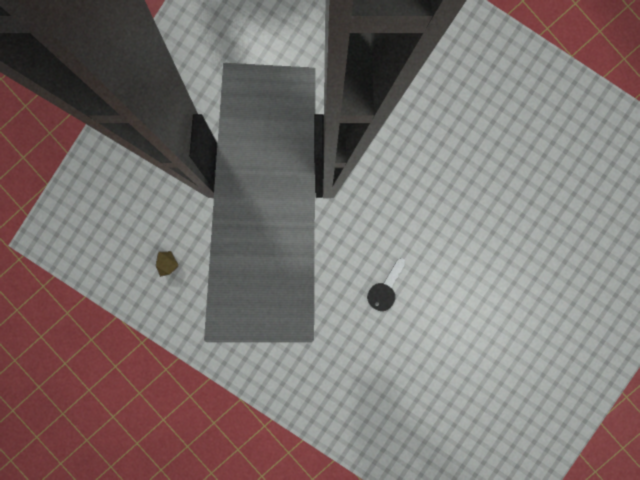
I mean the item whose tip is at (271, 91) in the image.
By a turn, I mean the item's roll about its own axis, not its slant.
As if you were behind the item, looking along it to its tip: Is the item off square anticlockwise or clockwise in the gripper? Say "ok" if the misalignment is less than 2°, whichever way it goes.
Clockwise
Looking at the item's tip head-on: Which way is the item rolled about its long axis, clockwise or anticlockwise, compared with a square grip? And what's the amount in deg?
Anticlockwise, 5°
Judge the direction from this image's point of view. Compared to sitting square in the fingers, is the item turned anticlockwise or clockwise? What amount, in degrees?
Clockwise, 5°
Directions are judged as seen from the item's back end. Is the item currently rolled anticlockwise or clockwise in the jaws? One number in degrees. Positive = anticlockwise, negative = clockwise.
-5
